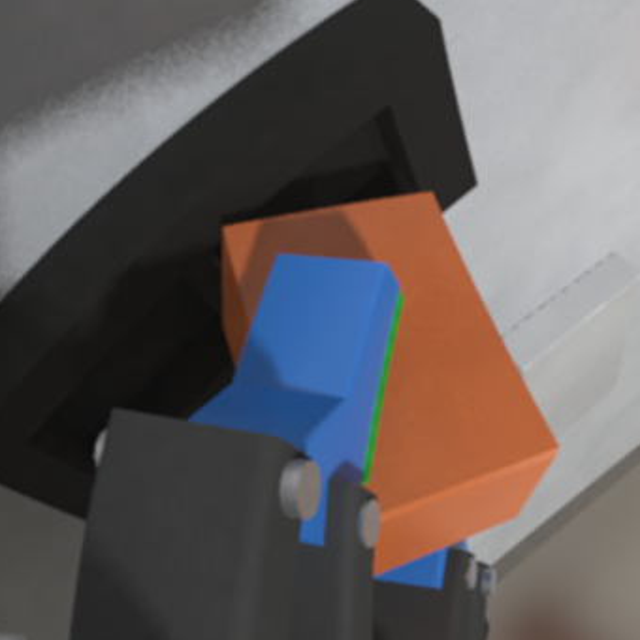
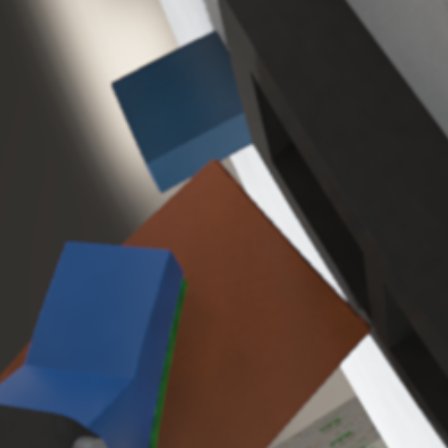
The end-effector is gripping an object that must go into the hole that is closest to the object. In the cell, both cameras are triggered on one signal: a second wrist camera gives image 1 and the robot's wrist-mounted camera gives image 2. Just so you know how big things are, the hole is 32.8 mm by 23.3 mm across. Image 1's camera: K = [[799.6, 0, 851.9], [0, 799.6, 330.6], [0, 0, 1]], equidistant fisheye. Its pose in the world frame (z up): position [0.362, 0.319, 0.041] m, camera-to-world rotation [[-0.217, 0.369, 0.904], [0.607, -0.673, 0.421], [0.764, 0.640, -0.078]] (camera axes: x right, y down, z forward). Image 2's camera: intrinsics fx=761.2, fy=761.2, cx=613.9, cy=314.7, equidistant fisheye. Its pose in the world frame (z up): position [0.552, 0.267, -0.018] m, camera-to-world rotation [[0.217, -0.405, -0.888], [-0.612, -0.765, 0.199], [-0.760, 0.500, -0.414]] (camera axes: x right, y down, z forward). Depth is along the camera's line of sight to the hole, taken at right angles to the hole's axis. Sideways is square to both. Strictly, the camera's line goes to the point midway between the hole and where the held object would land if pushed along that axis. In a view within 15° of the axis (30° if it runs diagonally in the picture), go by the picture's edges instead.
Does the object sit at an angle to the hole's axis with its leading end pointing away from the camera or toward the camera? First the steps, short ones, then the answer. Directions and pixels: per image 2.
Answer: If it were straight, the object would be seen about 85° from end-on
It's seen about 78° from end-on
Its back end leans 85 - 78 = 7° toward the camera, so its leading end points away from the camera
Final answer: Away

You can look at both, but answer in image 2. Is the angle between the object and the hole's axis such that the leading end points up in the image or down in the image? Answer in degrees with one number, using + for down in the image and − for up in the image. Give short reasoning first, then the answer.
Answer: Leading end at (280, 254)
20 mm back along its center line: (180, 357)
If it were straight, that would be at (158, 326)
The difference has a component of 37.3 px down in the image
At about 7.43 px/mm, that's 37.3 / 7.43 = 5.0 mm
Its back end leans asin(5.0 / 20) = 14° that way, so its leading end points up in the image
Final answer: -14

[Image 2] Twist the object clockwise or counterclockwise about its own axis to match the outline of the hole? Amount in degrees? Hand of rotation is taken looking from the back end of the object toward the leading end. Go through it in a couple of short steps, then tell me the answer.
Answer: Across its leading end, its midline runs from (212, 177) to (350, 327)
Matched to the hole, that would run from (215, 195) to (355, 317)
So it's rolled about 26° clockwise
Final answer: Counterclockwise, 26°

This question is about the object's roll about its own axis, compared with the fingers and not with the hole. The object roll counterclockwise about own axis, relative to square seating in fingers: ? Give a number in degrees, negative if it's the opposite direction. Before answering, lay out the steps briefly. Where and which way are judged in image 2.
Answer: Across its leading end, its midline runs from (212, 177) to (350, 327)
Square in the fingers, that would run from (215, 196) to (354, 316)
So it's rolled about 28° clockwise
Final answer: -28
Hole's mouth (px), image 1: (322, 220)
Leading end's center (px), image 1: (321, 254)
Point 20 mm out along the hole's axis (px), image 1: (397, 306)
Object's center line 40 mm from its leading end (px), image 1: (429, 511)
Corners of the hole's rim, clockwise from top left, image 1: (207, 253), (389, 104), (421, 194), (270, 326)
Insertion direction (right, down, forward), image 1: [-0.76, -0.64, 0.08]
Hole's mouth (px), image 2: (309, 199)
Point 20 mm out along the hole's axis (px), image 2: (184, 270)
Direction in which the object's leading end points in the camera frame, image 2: [0.56, -0.70, 0.44]
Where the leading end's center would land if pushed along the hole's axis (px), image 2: (323, 229)
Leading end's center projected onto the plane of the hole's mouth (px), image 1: (297, 224)

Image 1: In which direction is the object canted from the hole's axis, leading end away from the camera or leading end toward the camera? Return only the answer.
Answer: Away
